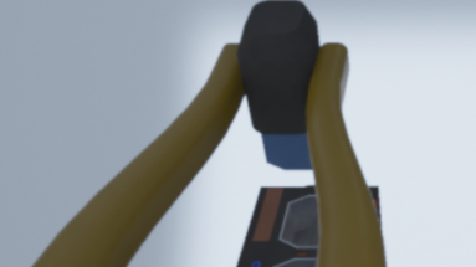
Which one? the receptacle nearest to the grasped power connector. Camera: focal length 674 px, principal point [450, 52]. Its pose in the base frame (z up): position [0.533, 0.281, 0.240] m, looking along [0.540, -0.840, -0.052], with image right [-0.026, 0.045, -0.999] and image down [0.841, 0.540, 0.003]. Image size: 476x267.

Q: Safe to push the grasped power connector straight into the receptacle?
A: Yes. It's lined up and straight, so push it straight in.
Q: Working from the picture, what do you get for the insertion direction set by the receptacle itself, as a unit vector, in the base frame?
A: [1.00, -0.02, -0.02]
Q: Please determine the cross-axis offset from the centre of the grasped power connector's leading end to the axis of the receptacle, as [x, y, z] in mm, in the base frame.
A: [0.0, 0.0, 0.0]
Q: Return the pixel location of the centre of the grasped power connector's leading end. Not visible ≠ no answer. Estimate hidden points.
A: [296, 146]
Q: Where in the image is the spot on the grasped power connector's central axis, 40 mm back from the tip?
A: [276, 21]
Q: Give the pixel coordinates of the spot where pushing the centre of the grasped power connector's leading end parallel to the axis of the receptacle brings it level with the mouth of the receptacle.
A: [308, 220]
